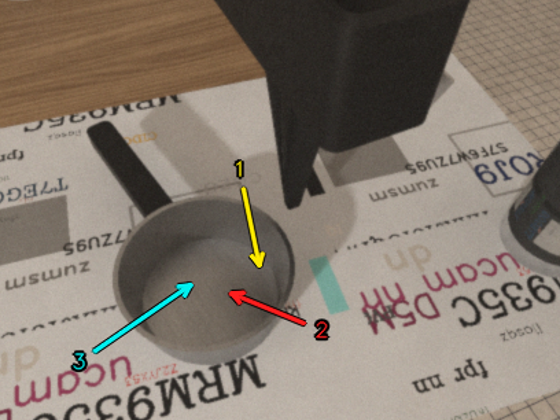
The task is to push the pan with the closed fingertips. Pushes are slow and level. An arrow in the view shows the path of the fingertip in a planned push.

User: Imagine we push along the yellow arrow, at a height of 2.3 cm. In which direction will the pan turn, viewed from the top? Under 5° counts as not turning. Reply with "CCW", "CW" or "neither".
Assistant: CW
